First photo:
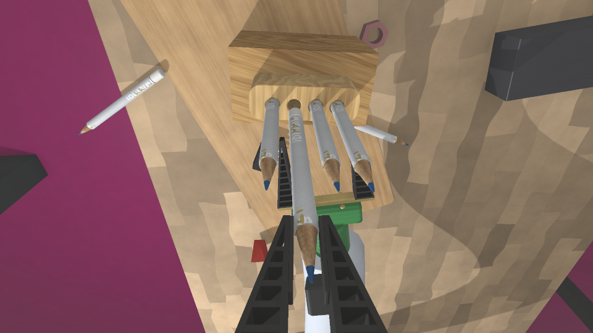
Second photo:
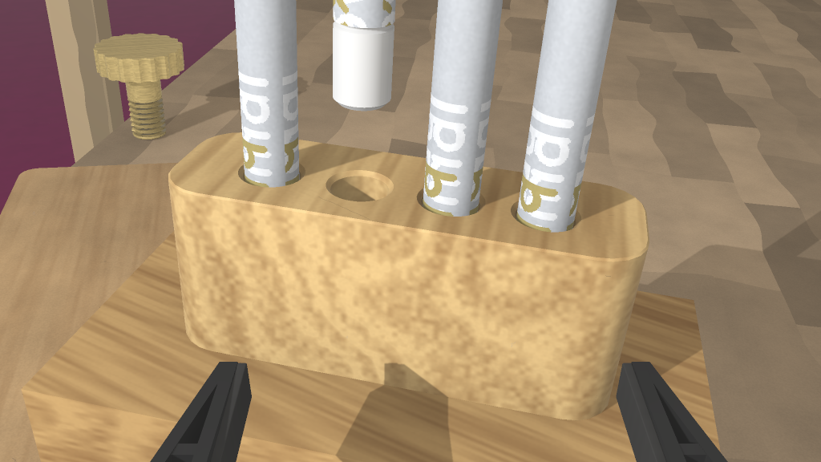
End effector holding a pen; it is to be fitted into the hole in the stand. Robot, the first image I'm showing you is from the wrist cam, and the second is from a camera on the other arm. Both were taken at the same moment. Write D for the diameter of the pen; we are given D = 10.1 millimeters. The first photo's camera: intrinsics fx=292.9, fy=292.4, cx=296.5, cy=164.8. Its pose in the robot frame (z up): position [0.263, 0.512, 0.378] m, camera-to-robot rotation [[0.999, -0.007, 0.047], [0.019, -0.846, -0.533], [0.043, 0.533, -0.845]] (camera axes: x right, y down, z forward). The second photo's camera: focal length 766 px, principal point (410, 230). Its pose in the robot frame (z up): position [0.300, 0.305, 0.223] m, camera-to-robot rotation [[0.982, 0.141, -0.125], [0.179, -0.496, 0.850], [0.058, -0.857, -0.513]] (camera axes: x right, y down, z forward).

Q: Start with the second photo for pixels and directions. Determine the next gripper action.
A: It's lined up and straight, so slide it straight in.
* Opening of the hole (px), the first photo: (294, 105)
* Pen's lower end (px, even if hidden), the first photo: (294, 113)
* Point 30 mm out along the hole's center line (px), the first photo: (295, 121)
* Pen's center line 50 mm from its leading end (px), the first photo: (298, 145)
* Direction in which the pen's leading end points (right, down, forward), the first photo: [-0.04, -0.53, 0.84]
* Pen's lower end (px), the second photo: (361, 102)
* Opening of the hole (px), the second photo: (359, 185)
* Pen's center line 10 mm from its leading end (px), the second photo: (363, 45)
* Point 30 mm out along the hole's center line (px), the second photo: (364, 23)
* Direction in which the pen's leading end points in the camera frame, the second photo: [-0.06, 0.86, 0.51]
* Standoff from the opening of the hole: 16 mm
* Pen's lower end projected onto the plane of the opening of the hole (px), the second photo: (359, 184)
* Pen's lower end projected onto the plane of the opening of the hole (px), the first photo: (294, 105)
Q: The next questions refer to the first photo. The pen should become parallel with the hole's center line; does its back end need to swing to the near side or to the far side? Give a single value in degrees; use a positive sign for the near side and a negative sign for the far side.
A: 0
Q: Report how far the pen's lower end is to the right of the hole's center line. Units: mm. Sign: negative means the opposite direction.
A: 0
